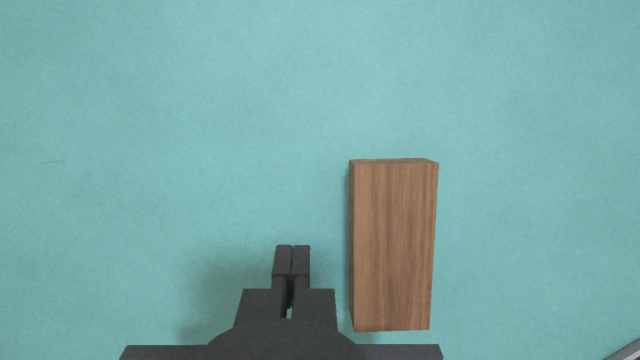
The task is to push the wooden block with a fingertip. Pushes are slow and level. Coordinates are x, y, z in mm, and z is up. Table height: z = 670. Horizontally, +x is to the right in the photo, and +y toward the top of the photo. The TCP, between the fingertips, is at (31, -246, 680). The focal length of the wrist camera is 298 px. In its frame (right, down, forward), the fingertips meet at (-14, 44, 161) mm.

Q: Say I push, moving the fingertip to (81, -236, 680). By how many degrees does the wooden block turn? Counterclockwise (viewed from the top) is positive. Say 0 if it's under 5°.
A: 0

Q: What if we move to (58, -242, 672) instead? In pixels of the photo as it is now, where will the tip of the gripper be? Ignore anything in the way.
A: (342, 248)

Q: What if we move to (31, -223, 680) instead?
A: (292, 221)

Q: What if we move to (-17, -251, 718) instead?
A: (173, 316)
